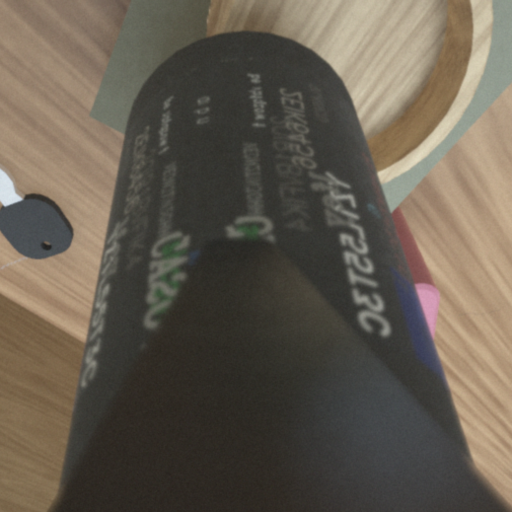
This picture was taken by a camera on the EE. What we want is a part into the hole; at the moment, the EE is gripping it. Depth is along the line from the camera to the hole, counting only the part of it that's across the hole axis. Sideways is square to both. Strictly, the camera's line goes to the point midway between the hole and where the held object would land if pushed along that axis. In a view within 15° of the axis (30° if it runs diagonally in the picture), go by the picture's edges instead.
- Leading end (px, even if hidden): [240, 152]
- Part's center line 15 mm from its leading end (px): [243, 199]
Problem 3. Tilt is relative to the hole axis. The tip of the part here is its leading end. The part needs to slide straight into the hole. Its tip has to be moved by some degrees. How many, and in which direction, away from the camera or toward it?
5.1 degrees, away from the camera.
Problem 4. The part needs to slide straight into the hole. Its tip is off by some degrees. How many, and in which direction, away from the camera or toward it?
5.1 degrees, toward the camera.
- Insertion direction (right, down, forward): [-0.01, -0.74, 0.67]
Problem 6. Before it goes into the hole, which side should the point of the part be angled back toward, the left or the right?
It should be angled back toward the left.
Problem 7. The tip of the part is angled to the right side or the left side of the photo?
It is angled to the right side.
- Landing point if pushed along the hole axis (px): [238, 124]
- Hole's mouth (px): [349, 75]
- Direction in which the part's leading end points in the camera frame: [-0.01, -0.80, 0.60]
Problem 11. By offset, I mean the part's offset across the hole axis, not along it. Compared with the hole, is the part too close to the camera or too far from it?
Too far
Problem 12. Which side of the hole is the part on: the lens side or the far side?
the far side
